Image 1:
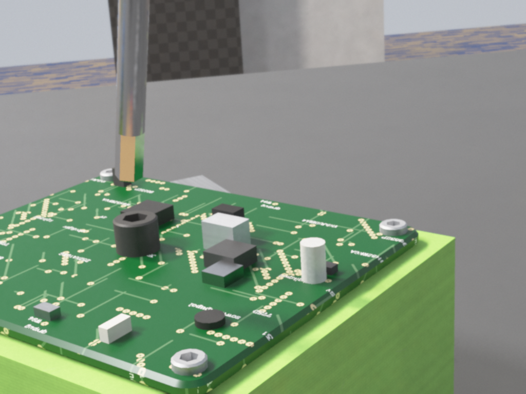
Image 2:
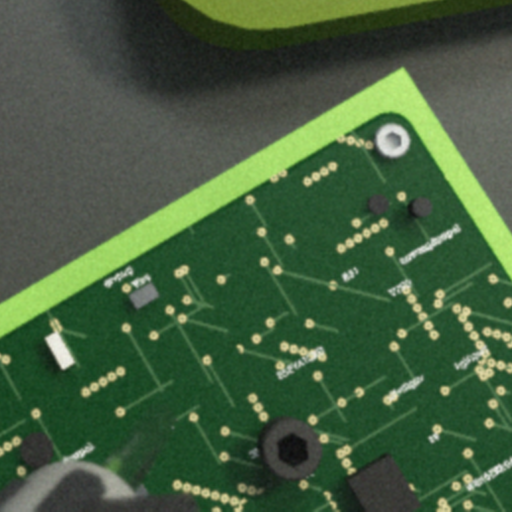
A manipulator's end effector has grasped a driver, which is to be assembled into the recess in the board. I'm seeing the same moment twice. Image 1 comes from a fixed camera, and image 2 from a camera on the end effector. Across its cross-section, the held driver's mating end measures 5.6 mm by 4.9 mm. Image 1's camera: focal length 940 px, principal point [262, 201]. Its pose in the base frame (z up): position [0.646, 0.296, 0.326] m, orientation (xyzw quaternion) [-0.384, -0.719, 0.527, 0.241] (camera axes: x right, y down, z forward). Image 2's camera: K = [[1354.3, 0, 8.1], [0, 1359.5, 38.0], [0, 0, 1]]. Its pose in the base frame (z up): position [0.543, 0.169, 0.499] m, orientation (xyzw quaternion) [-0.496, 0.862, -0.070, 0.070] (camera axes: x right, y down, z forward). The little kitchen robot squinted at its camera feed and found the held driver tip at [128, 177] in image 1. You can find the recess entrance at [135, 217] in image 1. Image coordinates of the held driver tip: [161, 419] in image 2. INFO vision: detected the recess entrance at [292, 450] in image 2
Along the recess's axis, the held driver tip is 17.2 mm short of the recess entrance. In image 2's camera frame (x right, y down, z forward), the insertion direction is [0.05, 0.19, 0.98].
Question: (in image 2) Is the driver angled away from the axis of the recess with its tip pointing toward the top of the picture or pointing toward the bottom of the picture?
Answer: up
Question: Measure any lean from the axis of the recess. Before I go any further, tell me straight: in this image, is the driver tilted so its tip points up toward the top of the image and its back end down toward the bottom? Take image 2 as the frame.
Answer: Yes
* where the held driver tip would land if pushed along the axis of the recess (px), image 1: [137, 257]
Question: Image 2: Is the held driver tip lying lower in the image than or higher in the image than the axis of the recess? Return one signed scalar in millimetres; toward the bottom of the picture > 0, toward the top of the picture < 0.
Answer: -6
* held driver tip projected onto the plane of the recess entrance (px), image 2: [155, 410]
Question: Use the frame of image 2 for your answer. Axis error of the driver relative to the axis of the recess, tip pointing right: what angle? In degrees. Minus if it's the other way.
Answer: 10
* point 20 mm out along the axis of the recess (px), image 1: [125, 133]
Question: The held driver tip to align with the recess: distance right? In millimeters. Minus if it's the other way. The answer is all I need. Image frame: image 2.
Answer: 24
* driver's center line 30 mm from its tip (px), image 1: [133, 30]
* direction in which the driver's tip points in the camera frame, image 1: [-0.09, 0.89, 0.45]
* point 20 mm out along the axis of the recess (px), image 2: [312, 463]
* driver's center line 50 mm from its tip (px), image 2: [113, 486]
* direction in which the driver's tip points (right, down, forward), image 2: [0.23, 0.10, 0.97]
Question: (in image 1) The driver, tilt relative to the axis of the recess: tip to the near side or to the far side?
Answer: far side
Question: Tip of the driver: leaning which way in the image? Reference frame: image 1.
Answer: Left
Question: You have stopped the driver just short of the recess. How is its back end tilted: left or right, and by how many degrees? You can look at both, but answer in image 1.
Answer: Right, 7°
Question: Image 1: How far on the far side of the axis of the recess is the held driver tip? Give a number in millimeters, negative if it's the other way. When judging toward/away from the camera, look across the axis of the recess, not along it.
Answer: -24
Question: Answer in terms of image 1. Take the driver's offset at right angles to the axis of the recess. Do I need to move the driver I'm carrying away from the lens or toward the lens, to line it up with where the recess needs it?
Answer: I need to move it away from the lens.
